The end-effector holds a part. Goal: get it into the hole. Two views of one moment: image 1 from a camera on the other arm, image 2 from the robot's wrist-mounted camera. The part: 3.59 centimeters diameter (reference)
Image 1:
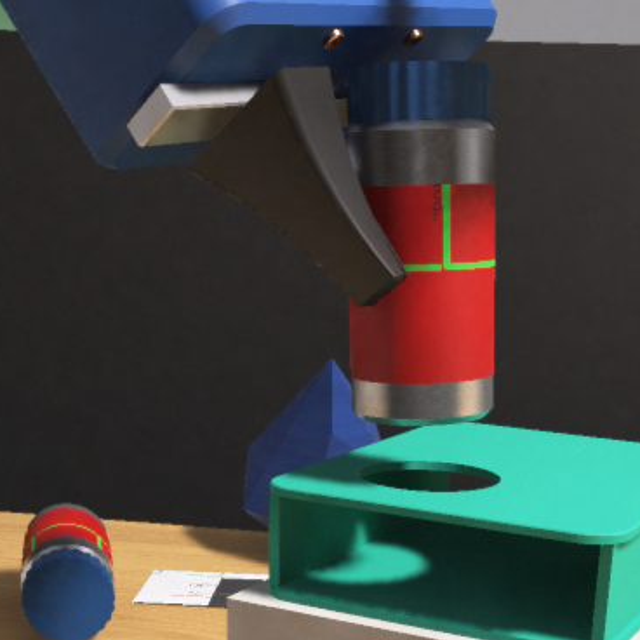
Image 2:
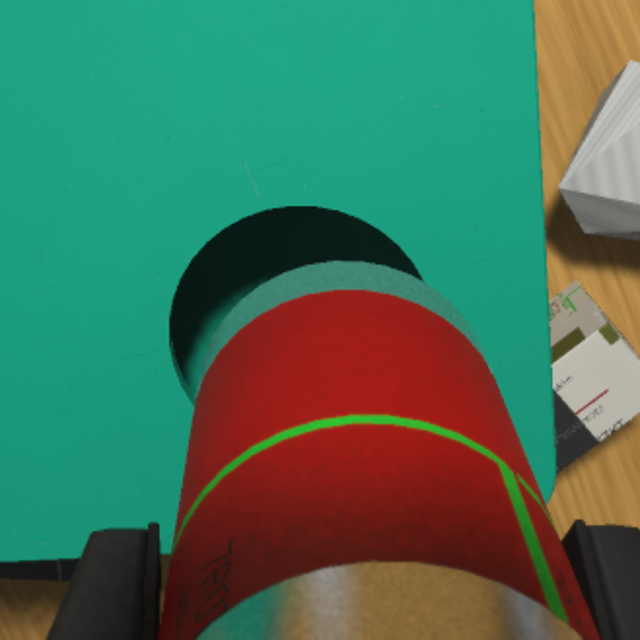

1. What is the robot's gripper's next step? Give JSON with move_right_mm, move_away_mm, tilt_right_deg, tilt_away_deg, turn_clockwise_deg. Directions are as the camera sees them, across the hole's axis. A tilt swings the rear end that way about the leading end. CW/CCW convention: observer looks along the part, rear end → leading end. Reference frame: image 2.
{"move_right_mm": -5.2, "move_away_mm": -0.2, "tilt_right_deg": -1, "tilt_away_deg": -3, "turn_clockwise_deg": 0}
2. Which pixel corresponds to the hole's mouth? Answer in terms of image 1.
(429, 475)
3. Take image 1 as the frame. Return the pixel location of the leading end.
(422, 415)
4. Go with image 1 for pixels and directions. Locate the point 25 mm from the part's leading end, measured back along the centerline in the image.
(421, 314)
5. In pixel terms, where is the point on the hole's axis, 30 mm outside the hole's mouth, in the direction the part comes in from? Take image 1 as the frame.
(435, 359)
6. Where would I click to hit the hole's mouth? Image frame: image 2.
(301, 335)
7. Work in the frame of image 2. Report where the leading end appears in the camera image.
(343, 390)
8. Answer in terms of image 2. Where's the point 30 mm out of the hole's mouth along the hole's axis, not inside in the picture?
(300, 444)
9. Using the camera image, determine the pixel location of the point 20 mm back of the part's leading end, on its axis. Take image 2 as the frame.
(354, 487)
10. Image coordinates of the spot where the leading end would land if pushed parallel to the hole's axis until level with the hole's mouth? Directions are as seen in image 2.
(338, 336)
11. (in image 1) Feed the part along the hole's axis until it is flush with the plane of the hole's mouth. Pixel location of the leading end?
(419, 479)
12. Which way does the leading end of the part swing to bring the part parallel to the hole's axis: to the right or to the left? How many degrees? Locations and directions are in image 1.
3° left
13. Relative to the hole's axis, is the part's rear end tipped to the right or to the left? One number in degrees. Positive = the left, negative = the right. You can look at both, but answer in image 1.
3
